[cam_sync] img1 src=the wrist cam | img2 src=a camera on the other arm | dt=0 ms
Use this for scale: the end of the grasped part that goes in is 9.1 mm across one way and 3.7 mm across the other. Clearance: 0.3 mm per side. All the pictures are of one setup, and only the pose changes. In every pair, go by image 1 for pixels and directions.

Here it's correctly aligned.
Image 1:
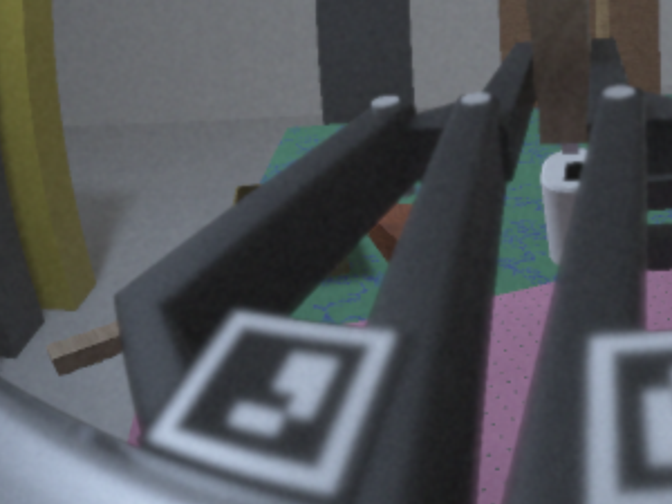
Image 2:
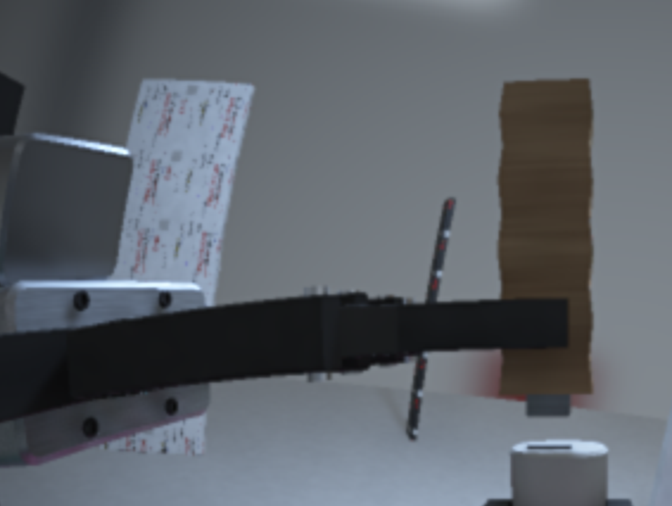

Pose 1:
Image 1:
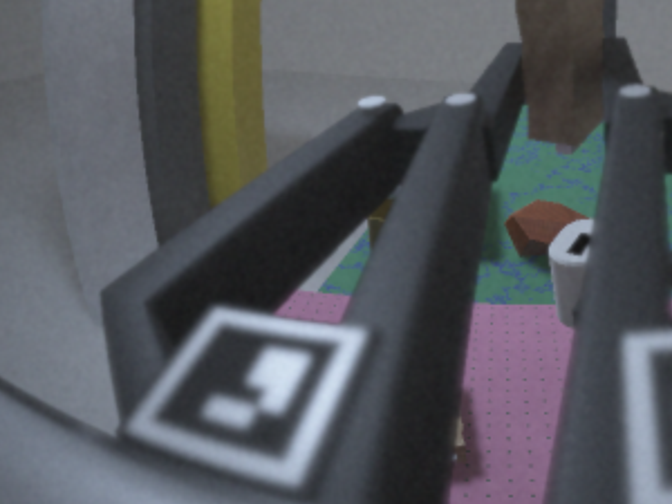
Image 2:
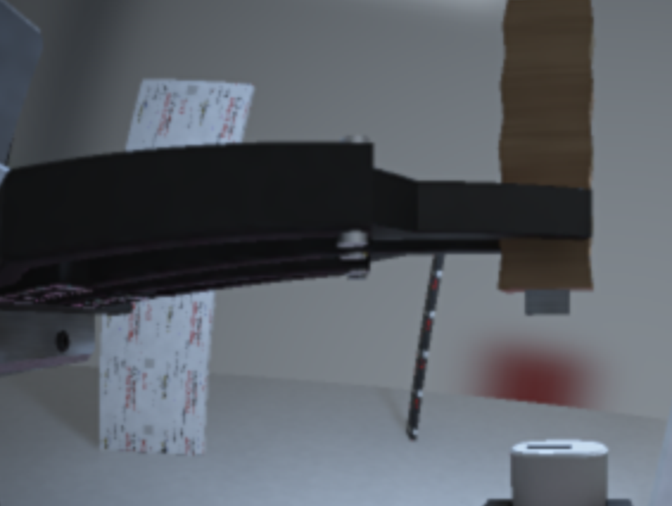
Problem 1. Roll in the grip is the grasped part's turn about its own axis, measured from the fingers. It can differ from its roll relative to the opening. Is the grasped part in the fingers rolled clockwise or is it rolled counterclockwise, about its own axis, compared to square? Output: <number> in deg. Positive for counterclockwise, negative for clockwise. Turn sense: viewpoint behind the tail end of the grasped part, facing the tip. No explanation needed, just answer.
-22

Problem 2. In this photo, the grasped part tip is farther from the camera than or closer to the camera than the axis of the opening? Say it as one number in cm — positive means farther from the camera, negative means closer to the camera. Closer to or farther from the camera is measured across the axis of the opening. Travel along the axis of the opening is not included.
0.0

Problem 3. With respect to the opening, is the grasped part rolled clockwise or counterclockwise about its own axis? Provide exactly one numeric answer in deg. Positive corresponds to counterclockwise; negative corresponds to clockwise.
0

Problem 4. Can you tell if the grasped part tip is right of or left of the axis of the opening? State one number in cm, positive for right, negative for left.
0.0

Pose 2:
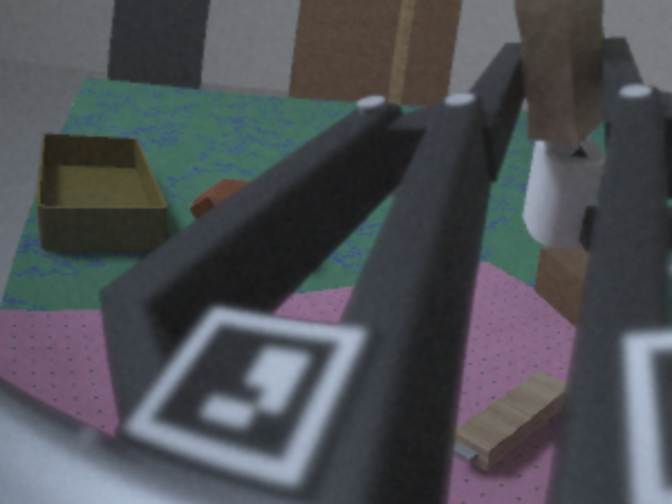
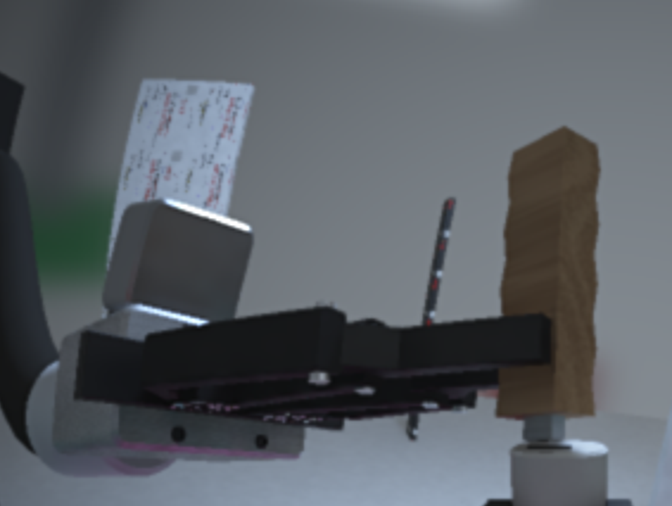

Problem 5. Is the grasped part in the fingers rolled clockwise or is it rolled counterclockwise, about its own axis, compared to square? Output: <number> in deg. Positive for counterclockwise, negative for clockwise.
-23

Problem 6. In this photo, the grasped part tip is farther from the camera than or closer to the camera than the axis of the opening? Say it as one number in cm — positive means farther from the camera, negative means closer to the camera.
-0.2

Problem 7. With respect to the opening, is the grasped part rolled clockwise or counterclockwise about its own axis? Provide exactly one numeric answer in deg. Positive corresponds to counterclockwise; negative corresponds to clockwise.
-41

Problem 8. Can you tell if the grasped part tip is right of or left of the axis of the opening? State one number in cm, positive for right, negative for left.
-0.1

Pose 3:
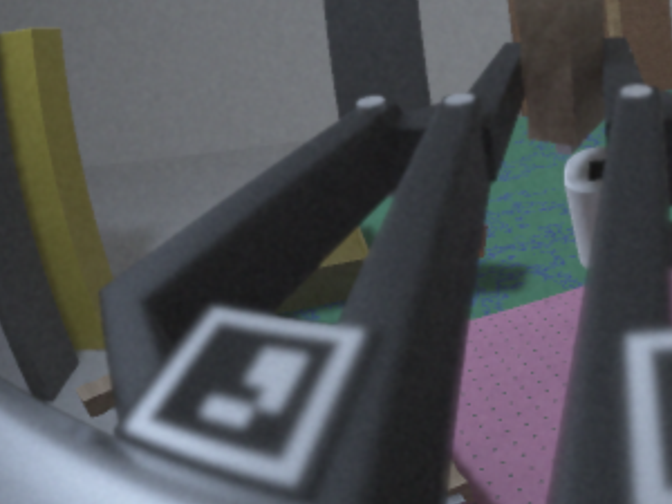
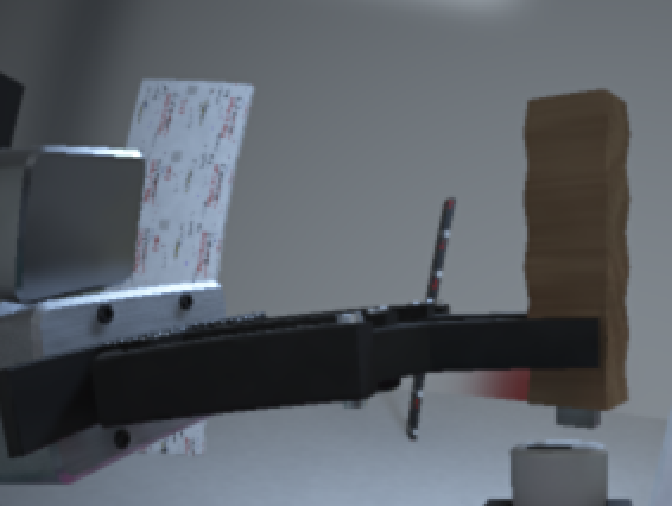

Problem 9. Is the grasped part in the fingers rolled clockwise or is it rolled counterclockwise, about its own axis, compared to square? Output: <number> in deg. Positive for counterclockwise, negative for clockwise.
-23

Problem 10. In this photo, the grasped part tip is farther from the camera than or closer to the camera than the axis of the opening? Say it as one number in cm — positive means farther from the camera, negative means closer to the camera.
0.6

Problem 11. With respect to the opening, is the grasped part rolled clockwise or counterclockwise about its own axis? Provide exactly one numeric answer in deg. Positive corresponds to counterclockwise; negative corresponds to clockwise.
-23

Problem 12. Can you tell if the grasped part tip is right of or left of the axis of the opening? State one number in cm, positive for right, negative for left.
-0.5

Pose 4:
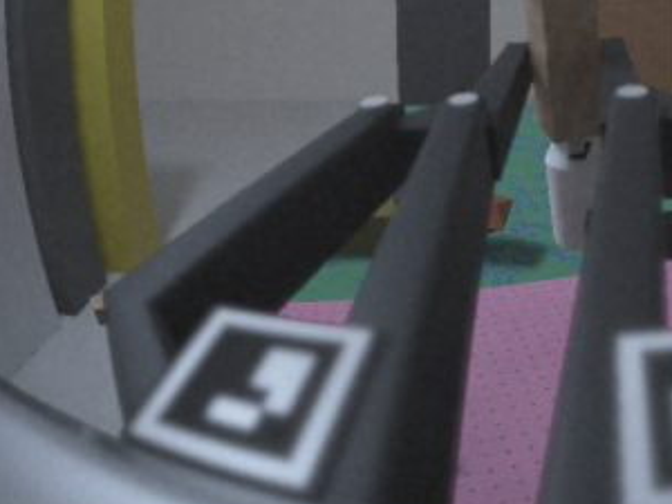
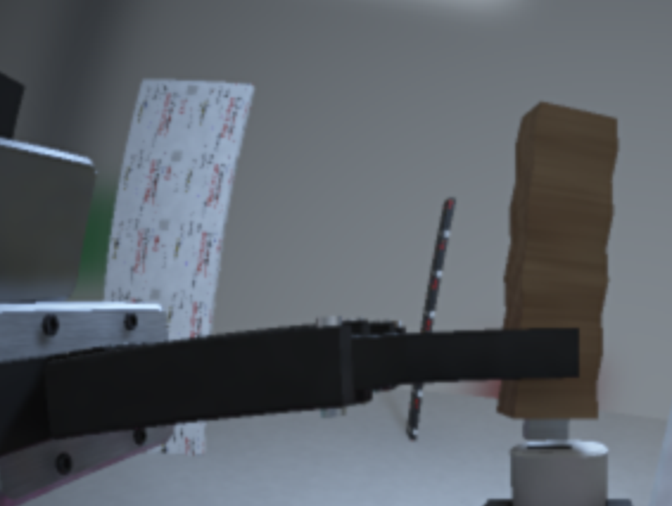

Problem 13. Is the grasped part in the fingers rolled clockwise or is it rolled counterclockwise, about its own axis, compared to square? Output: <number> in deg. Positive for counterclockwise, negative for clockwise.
19

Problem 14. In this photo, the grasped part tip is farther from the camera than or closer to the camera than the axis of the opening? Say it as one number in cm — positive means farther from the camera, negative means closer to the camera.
-0.1

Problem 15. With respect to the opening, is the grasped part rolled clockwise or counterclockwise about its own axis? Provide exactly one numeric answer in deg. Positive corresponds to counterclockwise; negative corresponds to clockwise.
27

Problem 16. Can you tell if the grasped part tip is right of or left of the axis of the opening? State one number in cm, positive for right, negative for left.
-0.2
